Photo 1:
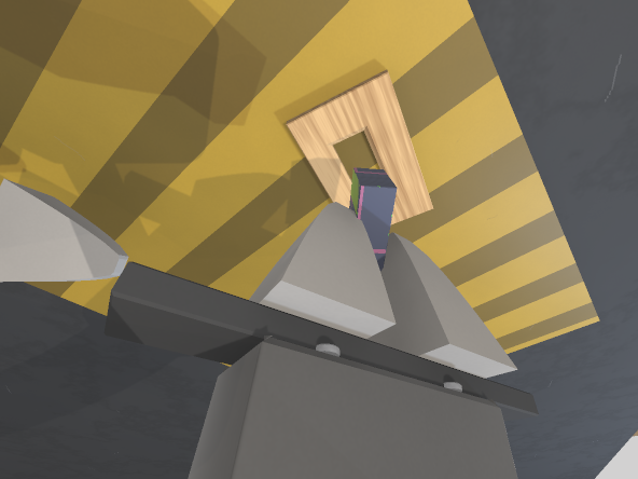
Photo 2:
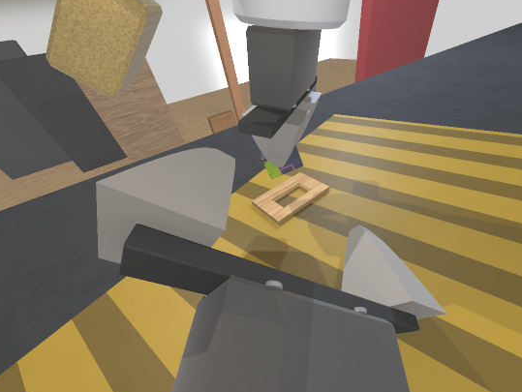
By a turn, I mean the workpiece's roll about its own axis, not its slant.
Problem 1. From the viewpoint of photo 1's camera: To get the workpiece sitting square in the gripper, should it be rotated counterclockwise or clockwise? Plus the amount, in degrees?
clockwise, 27 degrees
